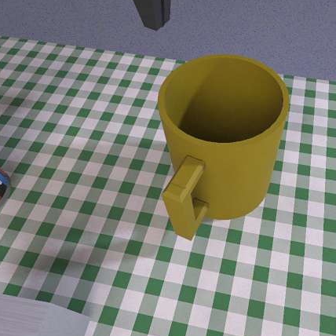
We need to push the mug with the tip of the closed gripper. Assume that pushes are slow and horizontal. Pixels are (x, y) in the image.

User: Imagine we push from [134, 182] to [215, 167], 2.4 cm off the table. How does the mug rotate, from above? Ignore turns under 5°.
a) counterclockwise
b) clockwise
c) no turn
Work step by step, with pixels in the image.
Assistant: In the image, it goes mostly right.
The center of mass is at [219, 156]. Projected to the push's height, it's at [219, 167].
The push's line passes through the center of mass.
Pushing right, through the center of mass, slides it with almost no turn.
Answer: c
